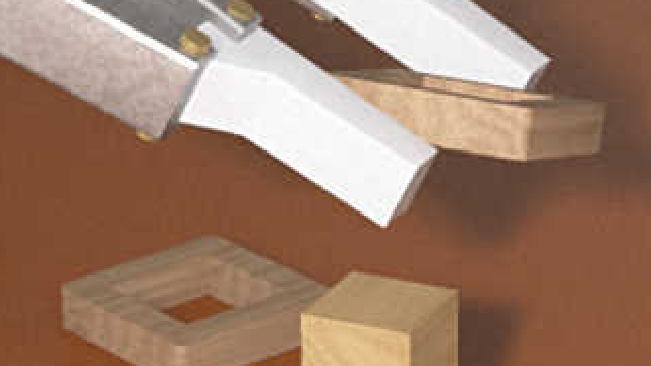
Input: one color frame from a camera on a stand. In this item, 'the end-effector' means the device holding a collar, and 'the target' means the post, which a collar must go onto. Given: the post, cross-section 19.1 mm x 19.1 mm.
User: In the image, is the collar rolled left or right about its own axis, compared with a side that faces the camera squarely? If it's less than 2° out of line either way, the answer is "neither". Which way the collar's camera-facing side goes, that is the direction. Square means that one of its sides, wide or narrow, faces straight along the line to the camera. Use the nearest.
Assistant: left
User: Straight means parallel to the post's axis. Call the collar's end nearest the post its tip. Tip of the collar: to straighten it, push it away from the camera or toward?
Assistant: Away
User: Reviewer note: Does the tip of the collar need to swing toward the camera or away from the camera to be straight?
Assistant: The tip needs to swing 16° away from the camera.
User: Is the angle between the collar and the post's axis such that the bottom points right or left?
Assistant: left
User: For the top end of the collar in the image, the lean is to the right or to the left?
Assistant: right
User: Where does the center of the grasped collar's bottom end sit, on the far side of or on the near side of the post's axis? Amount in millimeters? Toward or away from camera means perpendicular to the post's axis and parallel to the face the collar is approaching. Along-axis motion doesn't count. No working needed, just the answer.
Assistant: 10.3 mm to the far side
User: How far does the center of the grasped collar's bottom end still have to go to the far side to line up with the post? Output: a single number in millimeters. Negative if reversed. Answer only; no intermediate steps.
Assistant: -10.3
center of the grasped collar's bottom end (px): (456, 139)
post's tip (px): (380, 302)
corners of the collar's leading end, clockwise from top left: (306, 123), (396, 117), (602, 153), (522, 162)
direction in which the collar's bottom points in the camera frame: [-0.14, 0.99, 0.03]
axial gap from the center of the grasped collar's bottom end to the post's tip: 24.2 mm
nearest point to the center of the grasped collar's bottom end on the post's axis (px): (379, 162)
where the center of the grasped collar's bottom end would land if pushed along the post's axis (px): (456, 276)
